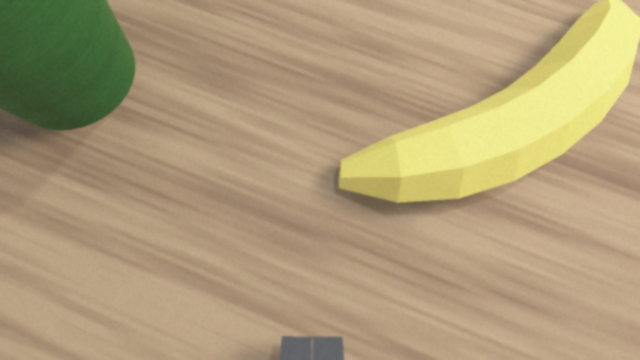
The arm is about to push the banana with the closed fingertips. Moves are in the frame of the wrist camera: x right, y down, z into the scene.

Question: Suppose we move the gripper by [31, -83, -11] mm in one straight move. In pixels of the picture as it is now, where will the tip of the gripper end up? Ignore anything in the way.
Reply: [431, 38]

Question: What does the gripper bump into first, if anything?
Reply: Nothing
